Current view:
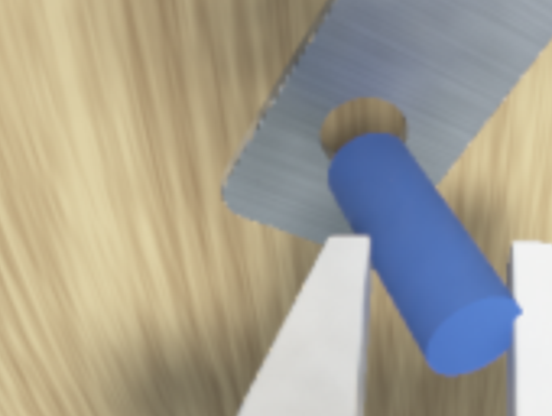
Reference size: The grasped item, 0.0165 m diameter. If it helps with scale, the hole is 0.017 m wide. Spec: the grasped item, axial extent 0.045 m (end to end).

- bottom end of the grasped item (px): [368, 169]
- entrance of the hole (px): [364, 134]
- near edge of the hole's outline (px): [356, 98]
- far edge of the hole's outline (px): [371, 168]
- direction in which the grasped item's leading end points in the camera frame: [-0.42, -0.61, 0.67]
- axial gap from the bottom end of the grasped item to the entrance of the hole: 6 mm
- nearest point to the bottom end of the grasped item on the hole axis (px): [368, 153]
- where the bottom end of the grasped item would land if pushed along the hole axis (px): [364, 150]

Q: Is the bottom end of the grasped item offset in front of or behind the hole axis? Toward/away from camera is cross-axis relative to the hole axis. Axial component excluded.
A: behind

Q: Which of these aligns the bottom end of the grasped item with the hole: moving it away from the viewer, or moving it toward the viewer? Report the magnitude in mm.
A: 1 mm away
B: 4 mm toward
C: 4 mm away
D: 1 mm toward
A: B

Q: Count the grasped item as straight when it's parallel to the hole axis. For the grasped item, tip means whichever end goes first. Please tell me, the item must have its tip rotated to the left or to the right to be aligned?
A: To the right.
